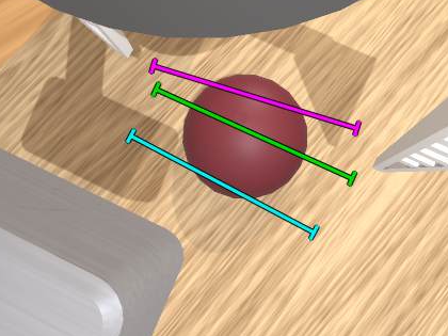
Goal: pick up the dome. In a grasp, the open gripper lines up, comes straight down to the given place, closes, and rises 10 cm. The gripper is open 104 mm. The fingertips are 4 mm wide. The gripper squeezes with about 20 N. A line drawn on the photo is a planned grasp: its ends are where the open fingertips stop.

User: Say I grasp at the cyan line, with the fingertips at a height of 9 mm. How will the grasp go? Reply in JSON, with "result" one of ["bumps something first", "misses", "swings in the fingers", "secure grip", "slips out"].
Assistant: {"result": "slips out"}
